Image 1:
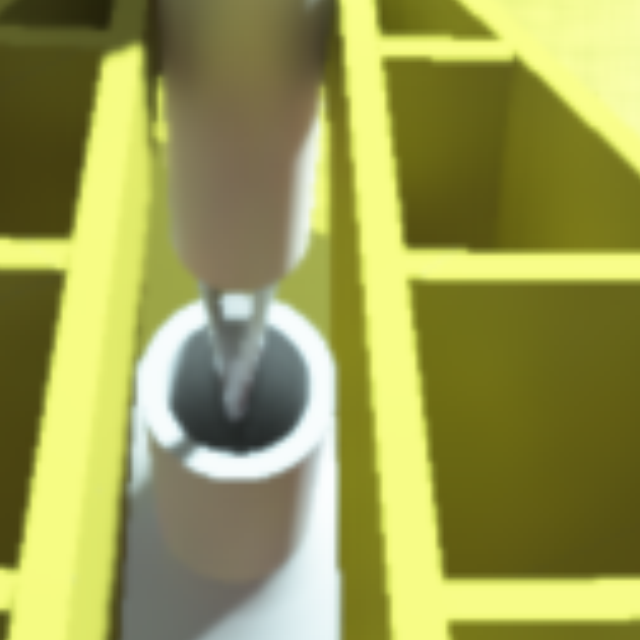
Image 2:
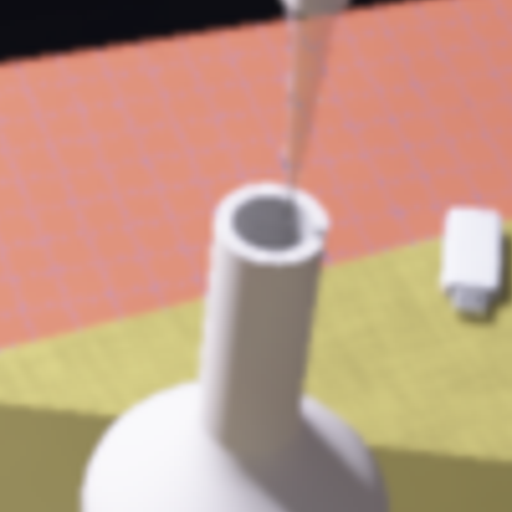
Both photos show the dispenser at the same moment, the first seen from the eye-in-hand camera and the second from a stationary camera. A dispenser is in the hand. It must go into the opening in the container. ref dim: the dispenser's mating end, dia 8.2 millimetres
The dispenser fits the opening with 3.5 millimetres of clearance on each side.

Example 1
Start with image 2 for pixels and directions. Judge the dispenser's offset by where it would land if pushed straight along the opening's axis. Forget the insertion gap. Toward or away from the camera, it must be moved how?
Toward the camera
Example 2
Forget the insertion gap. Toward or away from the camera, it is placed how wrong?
Too far away from the camera
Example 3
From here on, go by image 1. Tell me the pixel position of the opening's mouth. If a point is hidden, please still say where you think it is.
(238, 385)
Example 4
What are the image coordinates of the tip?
(235, 412)
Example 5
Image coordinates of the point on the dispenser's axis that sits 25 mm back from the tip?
(237, 332)
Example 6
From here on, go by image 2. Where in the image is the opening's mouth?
(272, 223)
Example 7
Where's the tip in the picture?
(287, 219)
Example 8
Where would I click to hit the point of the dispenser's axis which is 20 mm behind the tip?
(298, 134)
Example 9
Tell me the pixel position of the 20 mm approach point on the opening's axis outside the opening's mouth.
(282, 138)
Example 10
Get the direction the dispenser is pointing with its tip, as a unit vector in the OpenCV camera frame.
[-0.06, 0.64, 0.76]
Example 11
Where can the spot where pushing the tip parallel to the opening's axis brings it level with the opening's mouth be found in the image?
(287, 219)
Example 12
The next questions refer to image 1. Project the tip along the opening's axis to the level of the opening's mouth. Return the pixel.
(235, 413)
